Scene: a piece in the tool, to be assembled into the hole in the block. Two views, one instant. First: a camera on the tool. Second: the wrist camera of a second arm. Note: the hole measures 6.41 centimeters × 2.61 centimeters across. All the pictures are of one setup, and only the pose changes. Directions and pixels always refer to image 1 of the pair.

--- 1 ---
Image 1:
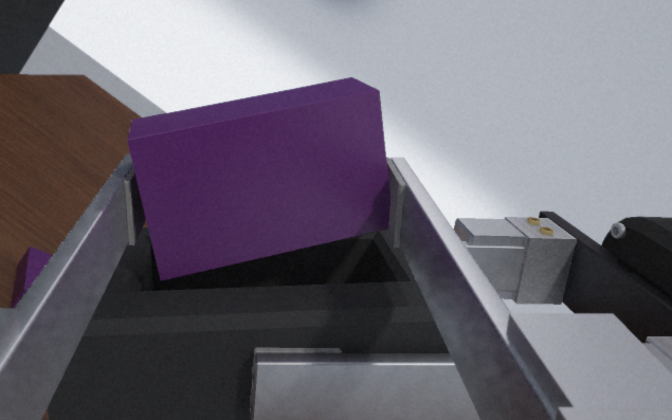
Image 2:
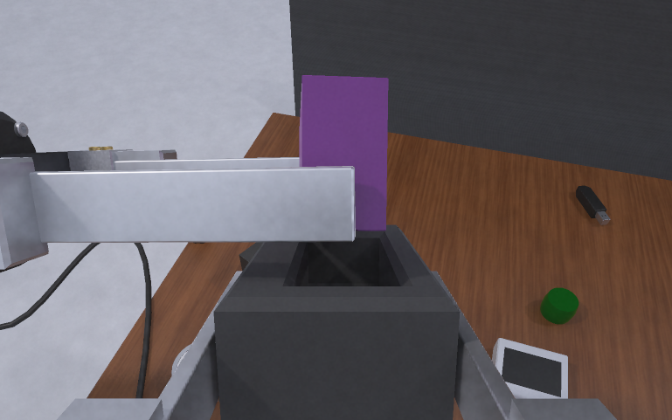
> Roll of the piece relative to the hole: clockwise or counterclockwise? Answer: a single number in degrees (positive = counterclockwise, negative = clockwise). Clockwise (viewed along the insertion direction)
+5
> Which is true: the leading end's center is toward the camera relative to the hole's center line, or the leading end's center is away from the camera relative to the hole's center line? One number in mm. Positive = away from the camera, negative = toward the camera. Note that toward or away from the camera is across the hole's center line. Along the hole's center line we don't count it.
-3
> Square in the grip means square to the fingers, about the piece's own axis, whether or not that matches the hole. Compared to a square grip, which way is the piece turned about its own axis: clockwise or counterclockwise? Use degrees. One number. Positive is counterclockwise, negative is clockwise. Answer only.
+10
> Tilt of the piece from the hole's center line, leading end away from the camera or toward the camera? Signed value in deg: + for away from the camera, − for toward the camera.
+1

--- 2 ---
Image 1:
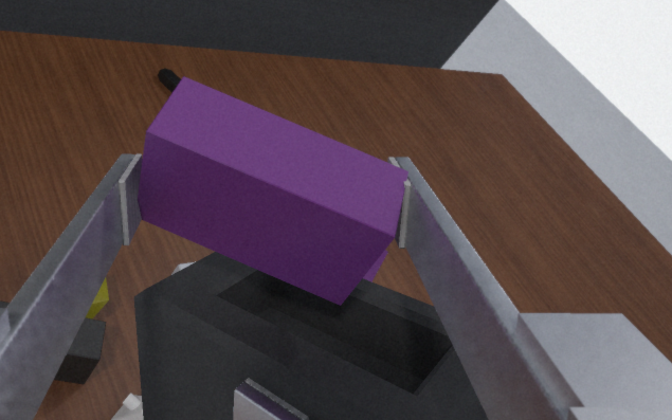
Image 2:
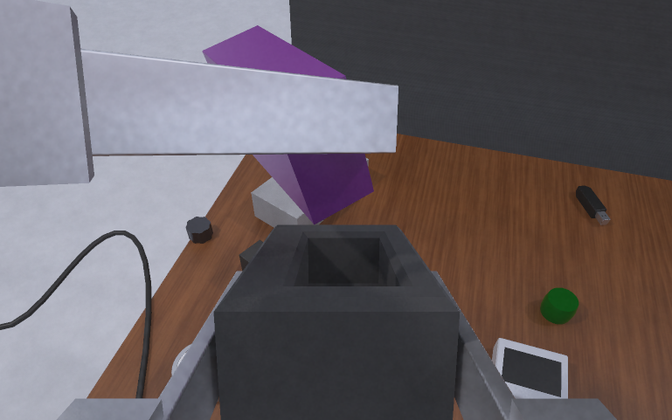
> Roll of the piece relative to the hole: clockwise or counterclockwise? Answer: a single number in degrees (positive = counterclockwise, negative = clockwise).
+25
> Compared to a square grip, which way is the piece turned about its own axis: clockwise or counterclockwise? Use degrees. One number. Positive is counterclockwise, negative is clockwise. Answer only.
-18
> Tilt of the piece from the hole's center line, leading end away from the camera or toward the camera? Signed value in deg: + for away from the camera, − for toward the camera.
+31

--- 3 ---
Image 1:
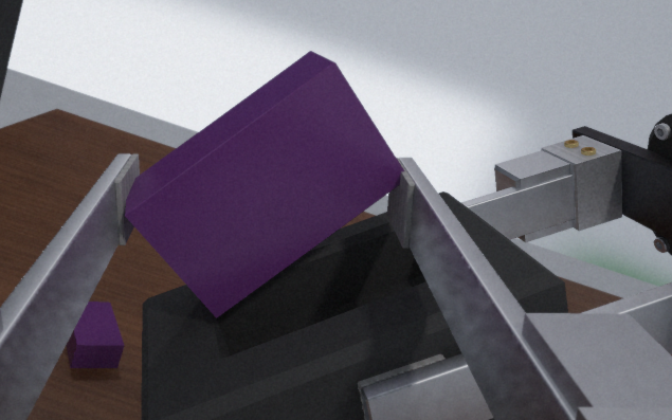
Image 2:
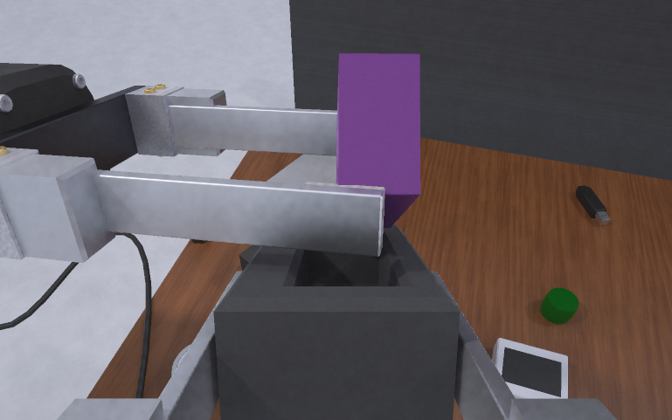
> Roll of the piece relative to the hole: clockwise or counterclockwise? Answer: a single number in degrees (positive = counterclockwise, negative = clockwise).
+1
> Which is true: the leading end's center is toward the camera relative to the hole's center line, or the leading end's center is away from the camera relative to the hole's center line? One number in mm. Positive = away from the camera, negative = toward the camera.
+7
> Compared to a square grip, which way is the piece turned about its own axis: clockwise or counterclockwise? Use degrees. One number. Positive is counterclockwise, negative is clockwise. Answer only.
+14
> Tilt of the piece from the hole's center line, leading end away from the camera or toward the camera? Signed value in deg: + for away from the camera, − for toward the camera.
+2

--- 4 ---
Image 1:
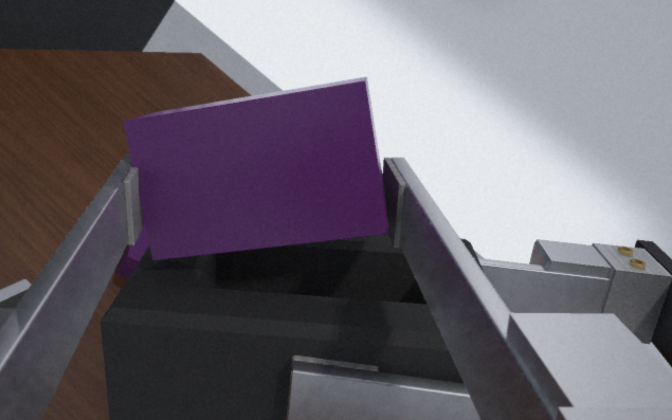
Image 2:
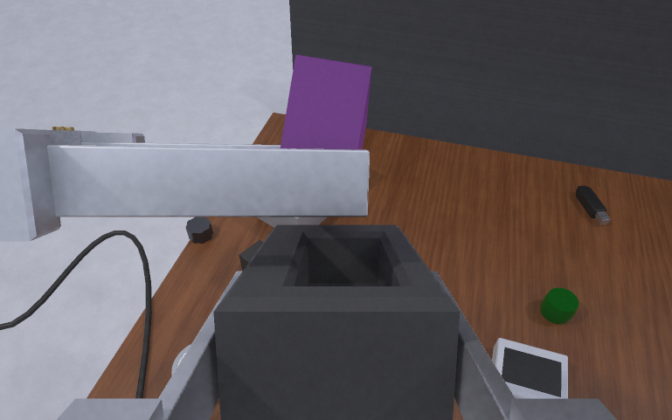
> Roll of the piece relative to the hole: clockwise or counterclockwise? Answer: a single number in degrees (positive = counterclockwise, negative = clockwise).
-3
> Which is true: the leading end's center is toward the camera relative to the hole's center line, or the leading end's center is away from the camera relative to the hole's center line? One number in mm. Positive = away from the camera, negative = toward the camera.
-7
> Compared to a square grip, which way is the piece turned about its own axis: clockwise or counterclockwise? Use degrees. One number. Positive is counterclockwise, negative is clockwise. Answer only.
-11
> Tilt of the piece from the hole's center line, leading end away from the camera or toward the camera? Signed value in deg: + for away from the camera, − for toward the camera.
-11
